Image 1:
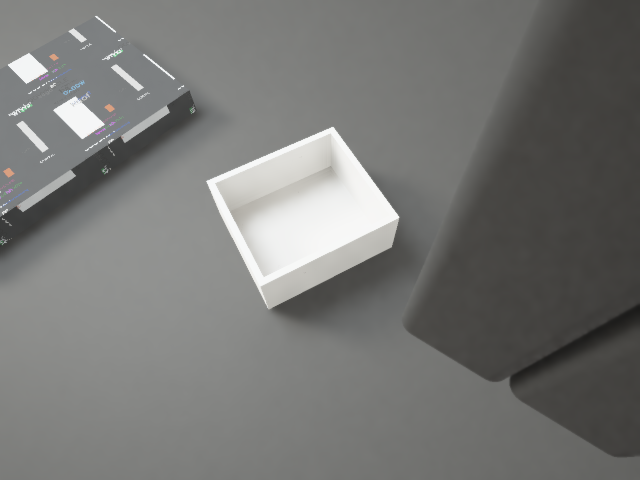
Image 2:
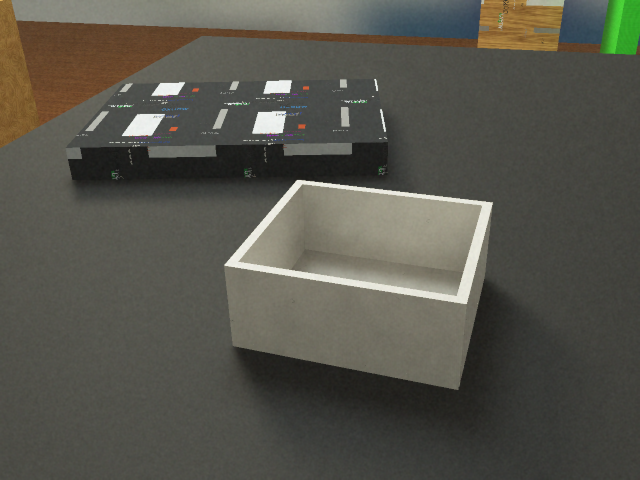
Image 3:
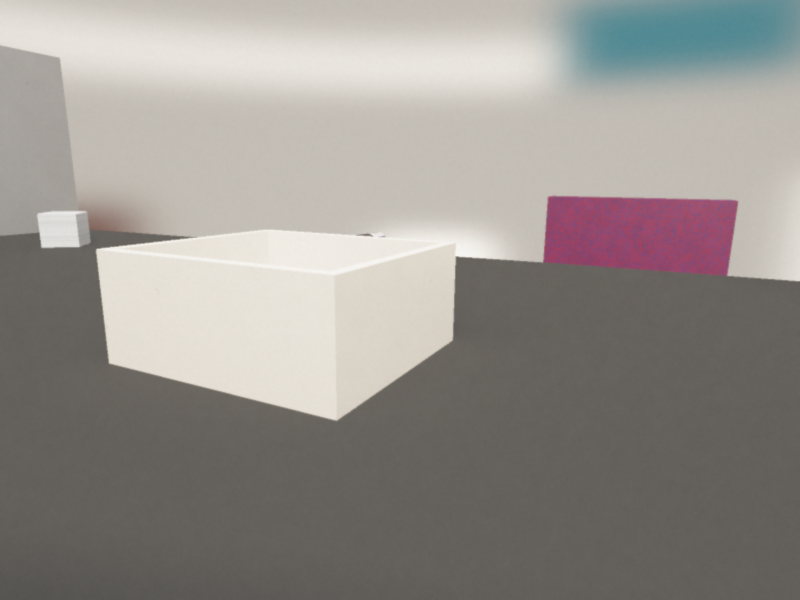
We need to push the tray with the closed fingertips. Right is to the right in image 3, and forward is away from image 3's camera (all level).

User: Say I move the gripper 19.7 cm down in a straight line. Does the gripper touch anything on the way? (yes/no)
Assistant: no
